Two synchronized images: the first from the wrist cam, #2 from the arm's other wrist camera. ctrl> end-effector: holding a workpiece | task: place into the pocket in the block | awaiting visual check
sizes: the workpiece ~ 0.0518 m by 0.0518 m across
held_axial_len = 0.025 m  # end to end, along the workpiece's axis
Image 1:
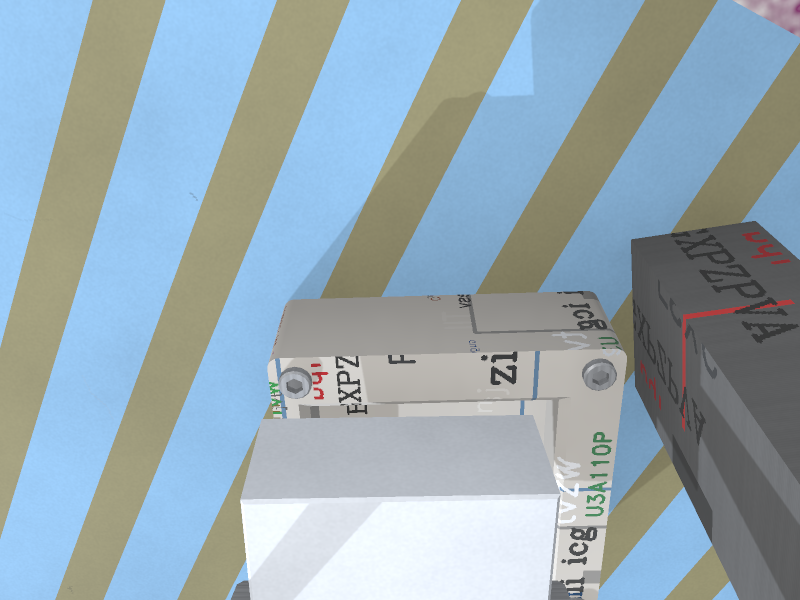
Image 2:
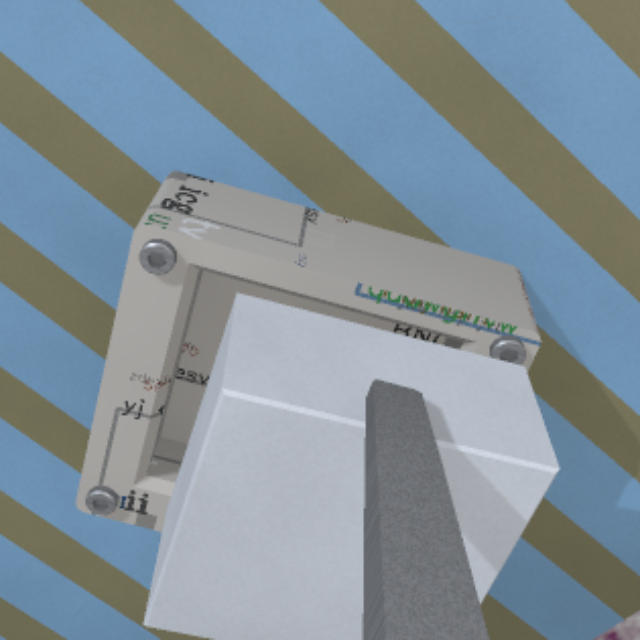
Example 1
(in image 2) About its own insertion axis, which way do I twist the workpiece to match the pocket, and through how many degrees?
Counterclockwise, through 1.8 degrees.
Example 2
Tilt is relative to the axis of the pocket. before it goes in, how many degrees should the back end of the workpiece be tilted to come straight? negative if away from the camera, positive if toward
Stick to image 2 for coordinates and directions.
+2.4°
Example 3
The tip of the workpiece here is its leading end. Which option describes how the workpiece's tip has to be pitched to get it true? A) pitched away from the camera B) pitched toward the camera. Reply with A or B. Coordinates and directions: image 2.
A
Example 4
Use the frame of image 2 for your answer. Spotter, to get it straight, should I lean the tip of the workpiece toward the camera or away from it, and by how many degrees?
Away from the camera, 2.4°
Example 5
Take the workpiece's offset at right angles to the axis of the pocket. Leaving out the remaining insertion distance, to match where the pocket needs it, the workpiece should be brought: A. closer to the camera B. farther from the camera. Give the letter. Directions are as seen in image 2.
B
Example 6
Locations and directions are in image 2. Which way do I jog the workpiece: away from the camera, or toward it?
away
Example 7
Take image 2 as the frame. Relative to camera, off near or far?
Near
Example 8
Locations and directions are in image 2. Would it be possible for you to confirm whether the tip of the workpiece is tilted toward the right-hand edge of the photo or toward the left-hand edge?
It is tilted toward the left-hand edge.
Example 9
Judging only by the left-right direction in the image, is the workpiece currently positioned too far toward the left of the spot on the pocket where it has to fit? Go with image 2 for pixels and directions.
No
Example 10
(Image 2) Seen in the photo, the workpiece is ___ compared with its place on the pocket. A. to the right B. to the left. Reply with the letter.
A
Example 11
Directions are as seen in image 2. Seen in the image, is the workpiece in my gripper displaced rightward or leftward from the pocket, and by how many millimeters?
Rightward, 8.3 mm
